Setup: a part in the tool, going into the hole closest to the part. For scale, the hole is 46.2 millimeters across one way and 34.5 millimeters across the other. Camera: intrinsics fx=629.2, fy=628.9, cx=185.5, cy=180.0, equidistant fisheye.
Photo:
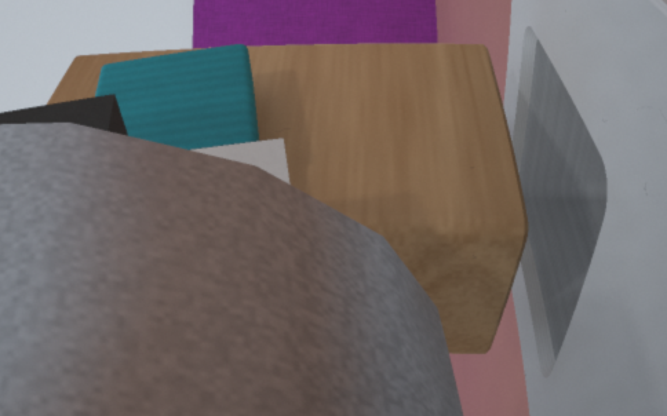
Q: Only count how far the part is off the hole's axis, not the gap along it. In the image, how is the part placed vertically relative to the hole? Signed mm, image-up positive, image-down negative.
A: -1.0 mm
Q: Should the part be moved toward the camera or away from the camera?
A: toward the camera
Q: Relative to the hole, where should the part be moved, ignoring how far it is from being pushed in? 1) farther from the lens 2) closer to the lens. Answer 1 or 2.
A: 2
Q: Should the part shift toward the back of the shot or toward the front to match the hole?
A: Toward the front
